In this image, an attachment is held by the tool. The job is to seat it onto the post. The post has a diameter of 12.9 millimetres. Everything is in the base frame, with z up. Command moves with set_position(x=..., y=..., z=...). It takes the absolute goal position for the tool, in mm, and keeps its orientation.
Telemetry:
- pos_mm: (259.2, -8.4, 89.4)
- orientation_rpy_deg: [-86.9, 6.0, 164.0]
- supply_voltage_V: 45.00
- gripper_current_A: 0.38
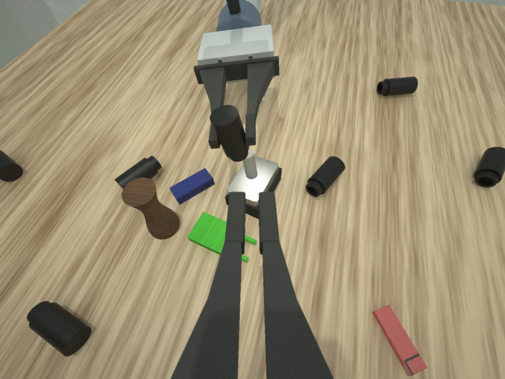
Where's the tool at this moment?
(259.2, -8.4, 89.4)
